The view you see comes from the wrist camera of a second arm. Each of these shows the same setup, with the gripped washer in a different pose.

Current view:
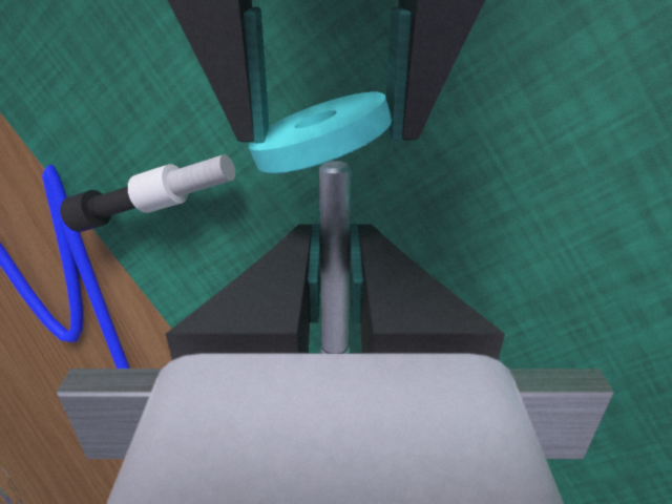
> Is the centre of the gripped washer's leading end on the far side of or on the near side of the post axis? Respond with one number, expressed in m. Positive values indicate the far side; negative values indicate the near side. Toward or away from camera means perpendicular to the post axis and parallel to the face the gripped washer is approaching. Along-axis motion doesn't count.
-0.0050
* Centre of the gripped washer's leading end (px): (323, 142)
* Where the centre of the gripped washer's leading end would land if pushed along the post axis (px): (323, 171)
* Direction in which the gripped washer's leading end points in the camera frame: [0.32, 0.84, 0.44]
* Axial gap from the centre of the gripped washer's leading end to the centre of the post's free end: 0.0071 m

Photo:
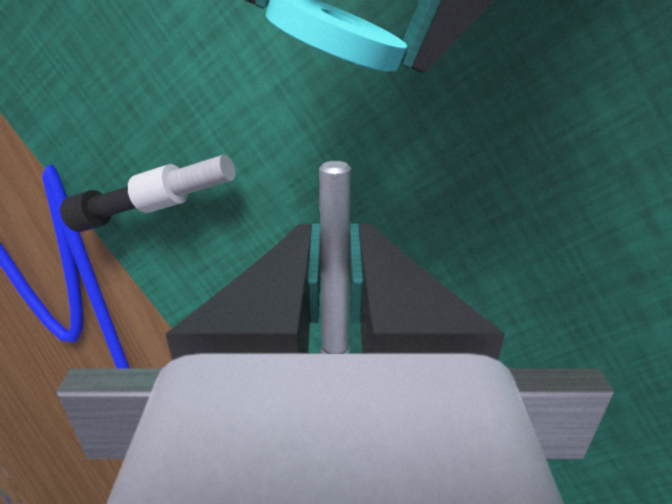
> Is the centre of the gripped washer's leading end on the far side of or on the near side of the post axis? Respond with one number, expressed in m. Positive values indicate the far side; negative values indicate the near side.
0.0072
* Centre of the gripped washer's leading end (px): (332, 41)
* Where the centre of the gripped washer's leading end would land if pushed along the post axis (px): (333, 155)
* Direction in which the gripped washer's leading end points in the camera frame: [-0.35, 0.79, 0.50]
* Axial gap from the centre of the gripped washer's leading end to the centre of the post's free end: 0.0271 m

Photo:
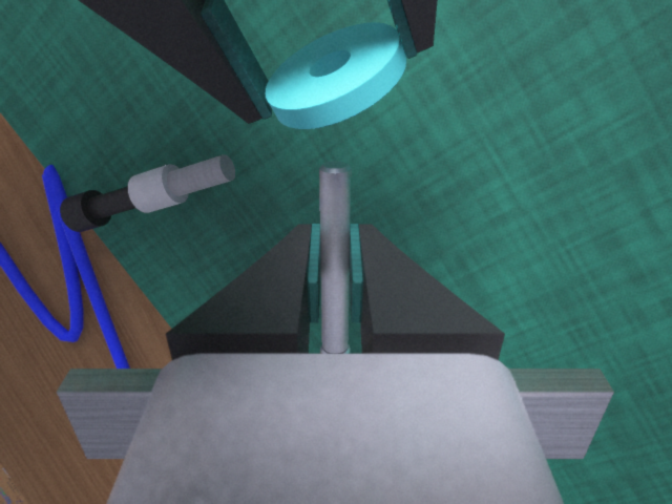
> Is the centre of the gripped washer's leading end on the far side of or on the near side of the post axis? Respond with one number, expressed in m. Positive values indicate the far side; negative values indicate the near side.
0.0021
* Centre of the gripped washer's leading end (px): (338, 84)
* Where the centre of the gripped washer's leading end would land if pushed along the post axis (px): (338, 162)
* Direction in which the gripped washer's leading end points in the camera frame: [0.38, 0.64, 0.67]
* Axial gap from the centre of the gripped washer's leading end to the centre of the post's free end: 0.0185 m

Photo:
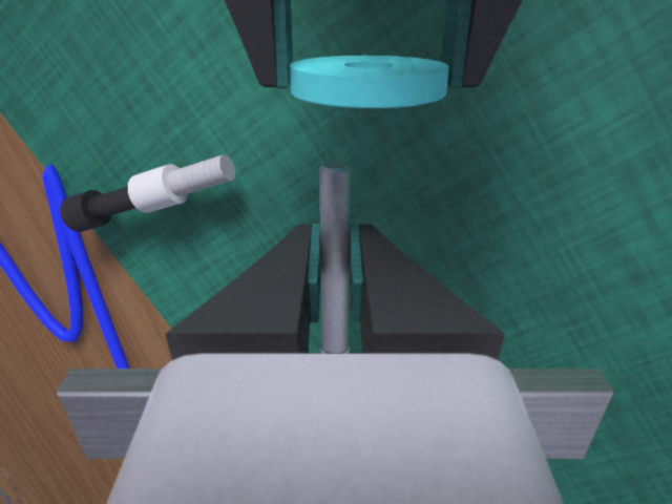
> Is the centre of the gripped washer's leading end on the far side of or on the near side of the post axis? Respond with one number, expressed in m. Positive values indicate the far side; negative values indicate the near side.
-0.0084
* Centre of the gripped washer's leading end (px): (367, 92)
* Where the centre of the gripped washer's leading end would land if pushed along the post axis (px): (365, 176)
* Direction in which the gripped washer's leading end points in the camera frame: [0.00, 0.88, 0.47]
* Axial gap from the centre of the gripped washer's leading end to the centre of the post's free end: 0.0187 m

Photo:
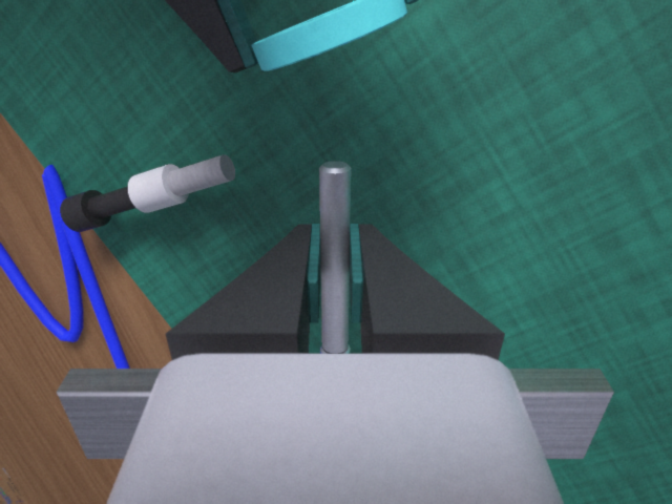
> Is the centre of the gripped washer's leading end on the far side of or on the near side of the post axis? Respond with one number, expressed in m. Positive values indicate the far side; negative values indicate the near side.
-0.0037
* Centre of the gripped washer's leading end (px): (333, 42)
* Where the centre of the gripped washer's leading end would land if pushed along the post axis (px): (333, 169)
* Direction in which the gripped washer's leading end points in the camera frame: [0.34, 0.84, 0.43]
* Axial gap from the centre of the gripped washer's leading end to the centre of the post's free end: 0.0281 m
